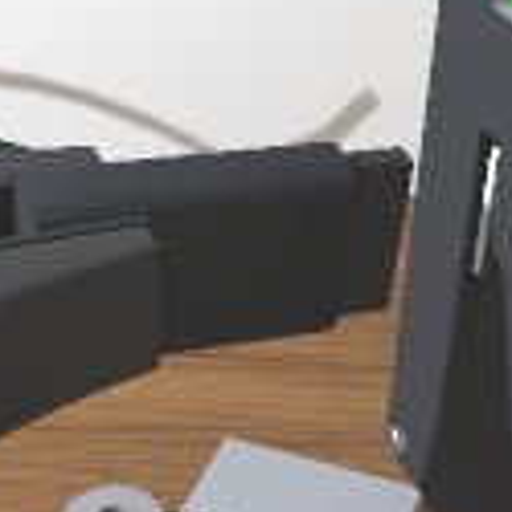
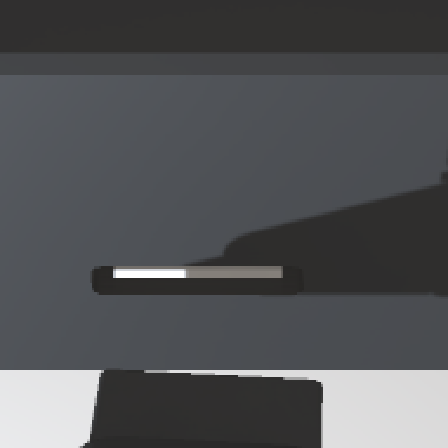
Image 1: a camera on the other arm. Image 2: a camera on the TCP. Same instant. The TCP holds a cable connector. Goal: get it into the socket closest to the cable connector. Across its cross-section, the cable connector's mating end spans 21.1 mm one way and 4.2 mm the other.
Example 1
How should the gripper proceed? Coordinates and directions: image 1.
Swing the cable connector's tail end 3.1° down in the image, pivoting on its tip. Move the cable connector 3 mm closer to the camera. Then push it straight in.
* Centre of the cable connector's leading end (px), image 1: (394, 230)
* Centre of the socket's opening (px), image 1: (479, 214)
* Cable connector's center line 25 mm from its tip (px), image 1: (196, 254)
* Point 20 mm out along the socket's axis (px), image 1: (326, 241)
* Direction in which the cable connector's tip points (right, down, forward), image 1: [0.92, -0.14, 0.36]
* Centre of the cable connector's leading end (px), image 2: (211, 385)
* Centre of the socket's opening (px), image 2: (197, 281)
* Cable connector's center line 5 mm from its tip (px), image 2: (206, 435)
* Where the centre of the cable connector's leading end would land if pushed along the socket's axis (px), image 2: (214, 294)
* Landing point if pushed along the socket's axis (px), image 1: (468, 217)
